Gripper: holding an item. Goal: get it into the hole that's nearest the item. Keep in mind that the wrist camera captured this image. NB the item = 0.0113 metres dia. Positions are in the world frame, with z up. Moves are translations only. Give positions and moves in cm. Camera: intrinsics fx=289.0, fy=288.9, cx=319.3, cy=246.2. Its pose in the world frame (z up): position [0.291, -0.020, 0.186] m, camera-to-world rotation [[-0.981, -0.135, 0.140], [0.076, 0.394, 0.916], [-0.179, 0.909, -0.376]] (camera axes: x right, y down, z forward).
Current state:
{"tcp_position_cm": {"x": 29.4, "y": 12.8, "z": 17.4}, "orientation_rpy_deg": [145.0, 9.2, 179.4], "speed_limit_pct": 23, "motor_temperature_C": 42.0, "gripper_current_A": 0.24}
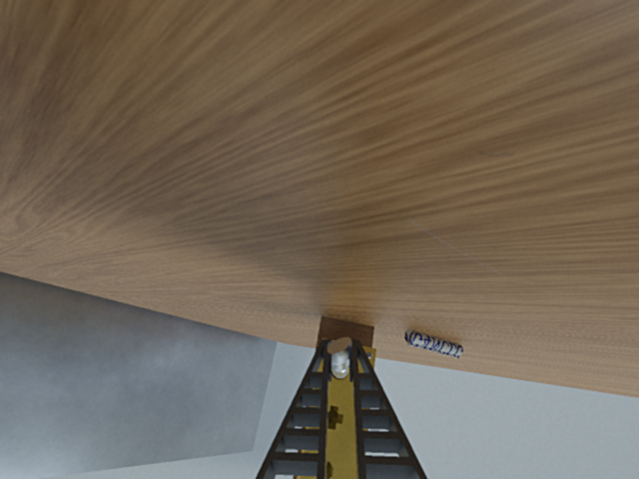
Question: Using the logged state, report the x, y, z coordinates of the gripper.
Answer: {"x": 29.4, "y": 12.8, "z": 17.4}

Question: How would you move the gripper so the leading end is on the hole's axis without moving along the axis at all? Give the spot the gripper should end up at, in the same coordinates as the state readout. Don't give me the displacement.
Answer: {"x": 29.3, "y": 12.8, "z": 17.4}

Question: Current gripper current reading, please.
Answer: 0.24 A
